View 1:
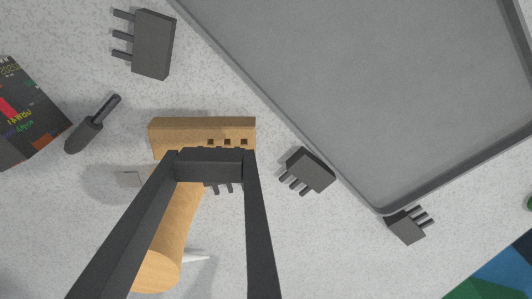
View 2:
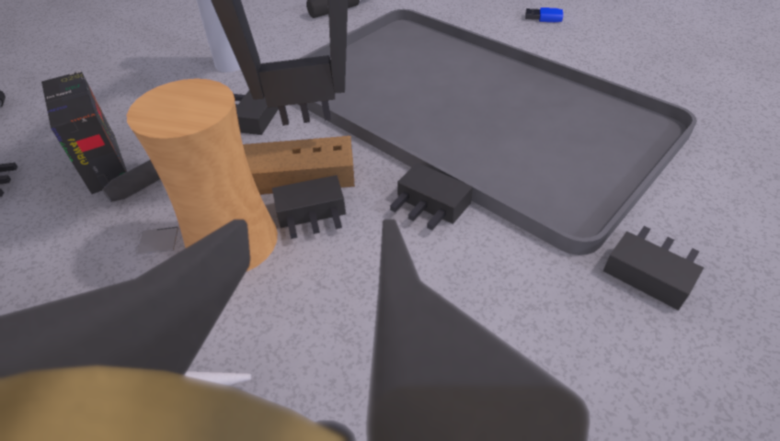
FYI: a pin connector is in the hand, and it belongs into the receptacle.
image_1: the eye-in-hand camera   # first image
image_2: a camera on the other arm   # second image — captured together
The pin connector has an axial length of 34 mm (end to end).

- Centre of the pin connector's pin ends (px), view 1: (219, 148)
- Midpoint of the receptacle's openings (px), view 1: (226, 142)
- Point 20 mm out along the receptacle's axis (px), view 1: (223, 157)
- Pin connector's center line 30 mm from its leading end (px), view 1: (209, 169)
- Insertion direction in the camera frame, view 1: [-0.02, -0.52, 0.85]
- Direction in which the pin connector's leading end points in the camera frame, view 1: [0.03, -0.39, 0.92]
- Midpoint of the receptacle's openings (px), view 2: (316, 148)
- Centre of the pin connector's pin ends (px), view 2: (306, 121)
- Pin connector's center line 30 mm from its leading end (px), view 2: (296, 70)
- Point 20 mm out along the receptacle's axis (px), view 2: (311, 120)
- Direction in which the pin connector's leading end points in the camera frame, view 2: [0.09, 0.79, 0.61]
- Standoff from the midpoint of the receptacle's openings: 0.017 m
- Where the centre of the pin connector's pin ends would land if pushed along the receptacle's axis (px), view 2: (311, 144)
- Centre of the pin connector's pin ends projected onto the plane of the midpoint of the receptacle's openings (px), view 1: (221, 136)
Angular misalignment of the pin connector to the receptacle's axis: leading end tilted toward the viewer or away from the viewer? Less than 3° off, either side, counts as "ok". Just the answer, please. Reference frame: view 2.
Toward
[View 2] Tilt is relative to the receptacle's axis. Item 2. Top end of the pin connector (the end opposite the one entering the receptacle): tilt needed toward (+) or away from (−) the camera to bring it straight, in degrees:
9°
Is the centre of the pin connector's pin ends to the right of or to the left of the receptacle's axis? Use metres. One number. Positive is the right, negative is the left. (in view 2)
-0.003
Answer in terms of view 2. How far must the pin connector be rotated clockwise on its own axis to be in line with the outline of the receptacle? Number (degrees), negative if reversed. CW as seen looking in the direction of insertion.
0
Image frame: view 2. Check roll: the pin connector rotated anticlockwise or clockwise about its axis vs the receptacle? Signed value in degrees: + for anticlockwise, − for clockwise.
0
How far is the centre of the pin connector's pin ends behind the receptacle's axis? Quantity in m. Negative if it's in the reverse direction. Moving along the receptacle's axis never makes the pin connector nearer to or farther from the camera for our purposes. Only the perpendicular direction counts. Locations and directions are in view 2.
+0.005
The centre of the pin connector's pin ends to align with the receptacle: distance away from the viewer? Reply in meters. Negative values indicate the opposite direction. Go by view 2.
-0.005
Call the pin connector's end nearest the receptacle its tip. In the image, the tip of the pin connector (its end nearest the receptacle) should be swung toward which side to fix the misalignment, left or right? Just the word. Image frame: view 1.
left
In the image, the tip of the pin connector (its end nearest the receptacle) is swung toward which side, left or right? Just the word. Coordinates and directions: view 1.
right
